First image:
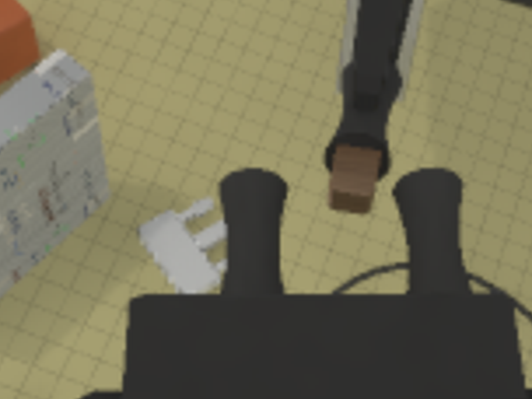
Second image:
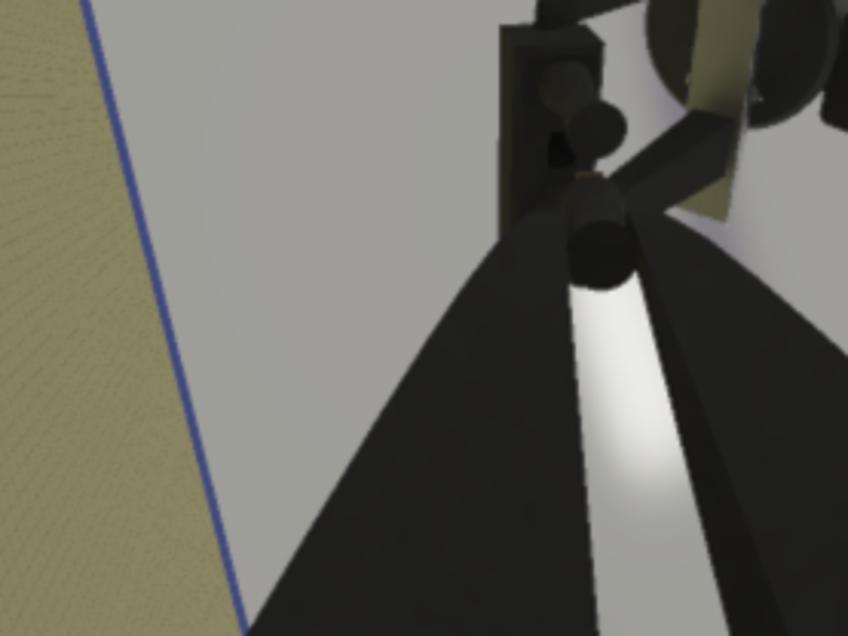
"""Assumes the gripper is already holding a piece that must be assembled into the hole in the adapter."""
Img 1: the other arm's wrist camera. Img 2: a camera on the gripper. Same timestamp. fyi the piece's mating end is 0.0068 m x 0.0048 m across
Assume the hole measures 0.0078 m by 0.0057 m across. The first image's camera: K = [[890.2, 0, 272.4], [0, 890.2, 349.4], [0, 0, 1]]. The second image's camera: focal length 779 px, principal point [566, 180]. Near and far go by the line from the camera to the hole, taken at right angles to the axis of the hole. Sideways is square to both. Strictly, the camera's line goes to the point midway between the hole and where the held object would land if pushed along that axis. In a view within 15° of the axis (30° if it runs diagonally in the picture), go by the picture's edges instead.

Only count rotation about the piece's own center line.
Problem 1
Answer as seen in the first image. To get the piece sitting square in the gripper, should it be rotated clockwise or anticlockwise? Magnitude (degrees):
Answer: 0 degrees
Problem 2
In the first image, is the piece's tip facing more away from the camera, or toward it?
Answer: Toward
